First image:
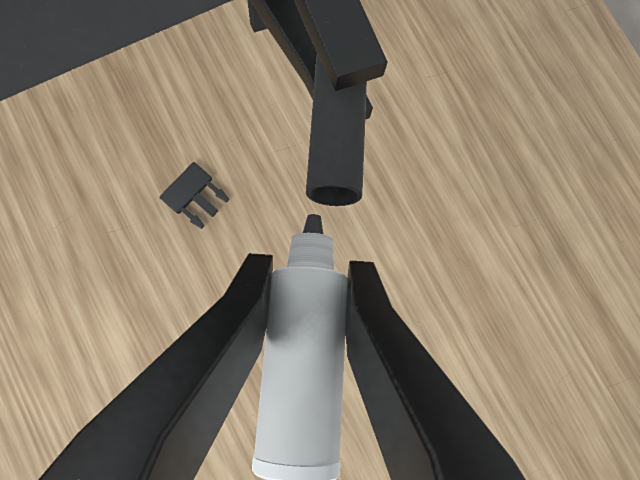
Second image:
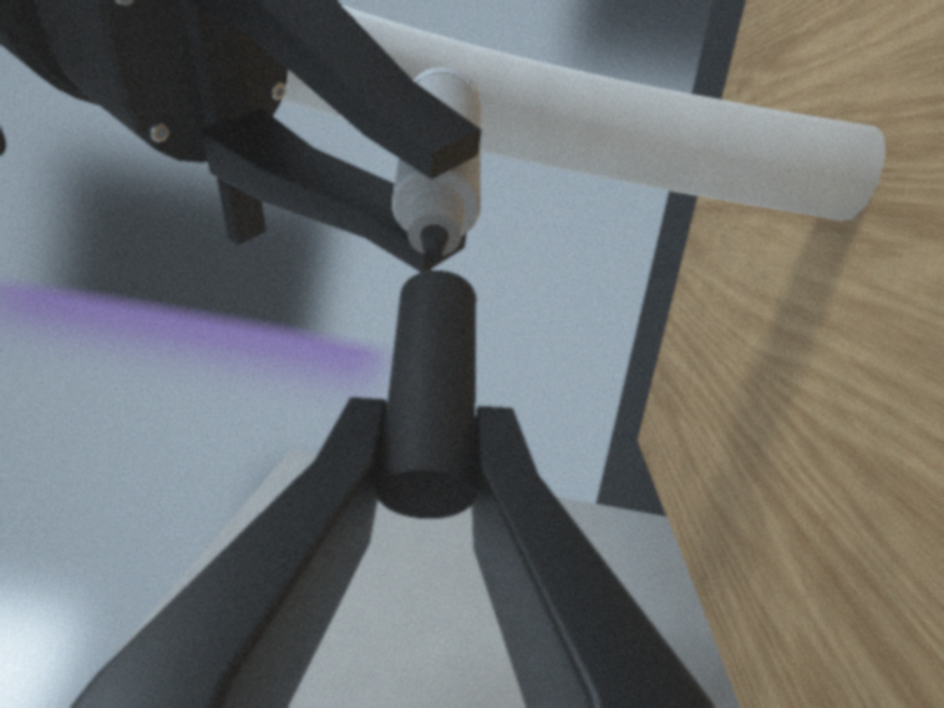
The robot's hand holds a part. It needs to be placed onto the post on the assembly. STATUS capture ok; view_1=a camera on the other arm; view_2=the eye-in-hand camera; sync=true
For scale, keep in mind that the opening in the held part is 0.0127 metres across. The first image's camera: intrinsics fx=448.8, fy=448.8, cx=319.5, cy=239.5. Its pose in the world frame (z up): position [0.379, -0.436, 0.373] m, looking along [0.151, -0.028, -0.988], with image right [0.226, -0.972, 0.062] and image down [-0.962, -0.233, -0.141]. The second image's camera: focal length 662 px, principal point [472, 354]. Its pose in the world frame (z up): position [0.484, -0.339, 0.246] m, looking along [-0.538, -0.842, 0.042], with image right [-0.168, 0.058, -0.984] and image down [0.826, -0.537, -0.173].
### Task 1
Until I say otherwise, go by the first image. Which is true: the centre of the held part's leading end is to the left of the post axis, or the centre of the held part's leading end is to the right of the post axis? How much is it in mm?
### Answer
5 mm right

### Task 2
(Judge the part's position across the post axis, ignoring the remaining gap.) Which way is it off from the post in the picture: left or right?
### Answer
Right

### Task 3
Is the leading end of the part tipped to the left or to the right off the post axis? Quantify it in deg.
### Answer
0°

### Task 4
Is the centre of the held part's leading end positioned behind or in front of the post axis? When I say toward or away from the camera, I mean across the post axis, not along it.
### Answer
behind

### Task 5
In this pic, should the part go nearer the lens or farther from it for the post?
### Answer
Nearer

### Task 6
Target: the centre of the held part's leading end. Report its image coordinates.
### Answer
[333, 196]

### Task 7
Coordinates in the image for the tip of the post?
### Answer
[314, 216]

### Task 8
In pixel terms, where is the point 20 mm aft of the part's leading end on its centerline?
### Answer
[337, 128]

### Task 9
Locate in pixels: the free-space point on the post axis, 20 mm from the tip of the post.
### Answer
[319, 145]

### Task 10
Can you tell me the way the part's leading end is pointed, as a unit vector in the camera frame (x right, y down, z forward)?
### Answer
[-0.06, 0.96, -0.29]

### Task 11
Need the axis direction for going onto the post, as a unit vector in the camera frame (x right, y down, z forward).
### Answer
[-0.06, 0.95, -0.29]

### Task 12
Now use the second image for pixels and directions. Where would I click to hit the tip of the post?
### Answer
[433, 255]

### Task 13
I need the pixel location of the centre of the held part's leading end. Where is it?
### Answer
[438, 297]

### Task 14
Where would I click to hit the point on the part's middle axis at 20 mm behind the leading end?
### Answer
[433, 379]

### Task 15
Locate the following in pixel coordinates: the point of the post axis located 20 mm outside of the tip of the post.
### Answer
[427, 331]

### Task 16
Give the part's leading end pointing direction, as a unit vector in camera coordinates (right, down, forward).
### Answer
[0.01, -0.75, 0.66]

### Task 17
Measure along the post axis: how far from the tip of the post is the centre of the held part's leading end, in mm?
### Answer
7 mm

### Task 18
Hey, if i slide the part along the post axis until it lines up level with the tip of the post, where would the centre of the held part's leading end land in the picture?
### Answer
[439, 274]

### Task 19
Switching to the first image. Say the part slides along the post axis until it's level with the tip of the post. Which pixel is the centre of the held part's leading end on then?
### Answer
[332, 220]

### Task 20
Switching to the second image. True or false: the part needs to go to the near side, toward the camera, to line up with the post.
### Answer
True

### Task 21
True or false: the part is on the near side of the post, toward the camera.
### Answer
False
